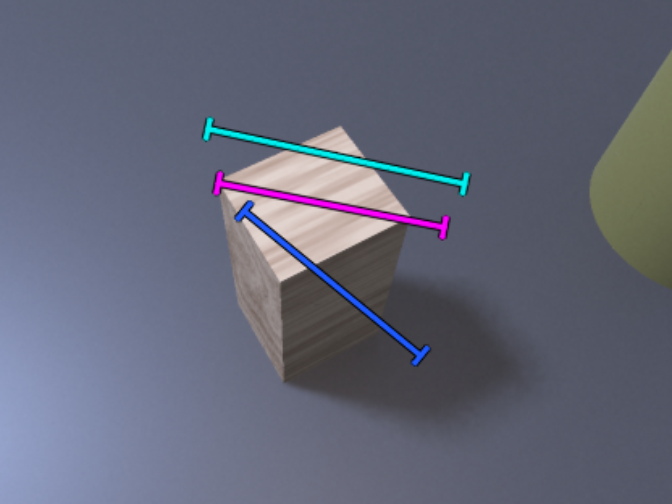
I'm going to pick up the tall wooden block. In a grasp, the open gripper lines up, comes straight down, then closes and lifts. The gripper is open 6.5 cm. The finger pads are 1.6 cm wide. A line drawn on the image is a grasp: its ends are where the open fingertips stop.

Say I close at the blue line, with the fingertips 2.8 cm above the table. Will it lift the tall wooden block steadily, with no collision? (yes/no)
yes
